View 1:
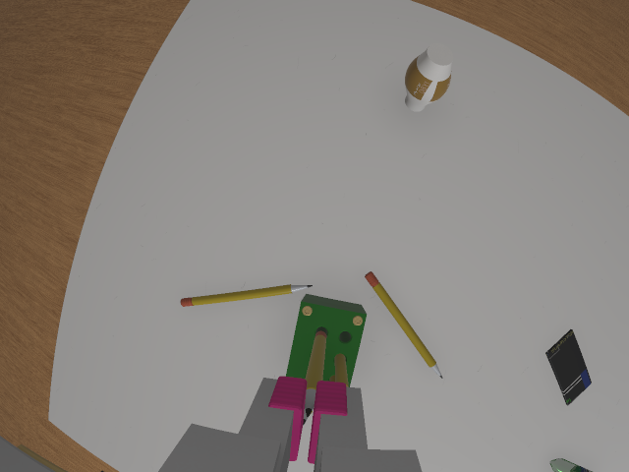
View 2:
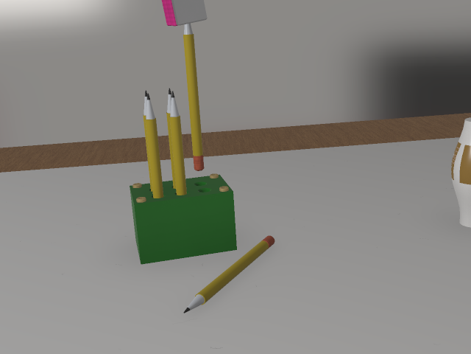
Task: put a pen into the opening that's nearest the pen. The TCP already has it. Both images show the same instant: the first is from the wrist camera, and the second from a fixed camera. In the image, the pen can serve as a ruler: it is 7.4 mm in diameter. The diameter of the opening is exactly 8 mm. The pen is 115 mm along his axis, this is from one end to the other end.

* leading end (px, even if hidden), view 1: (321, 336)
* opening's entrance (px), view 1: (321, 332)
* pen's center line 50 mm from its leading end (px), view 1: (317, 358)
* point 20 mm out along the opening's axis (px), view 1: (320, 339)
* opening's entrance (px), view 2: (200, 183)
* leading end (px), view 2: (199, 169)
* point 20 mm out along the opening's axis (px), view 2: (198, 157)
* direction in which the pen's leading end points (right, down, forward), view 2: [0.06, 0.96, 0.28]
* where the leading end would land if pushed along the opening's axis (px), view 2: (200, 183)
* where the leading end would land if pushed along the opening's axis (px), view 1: (321, 332)
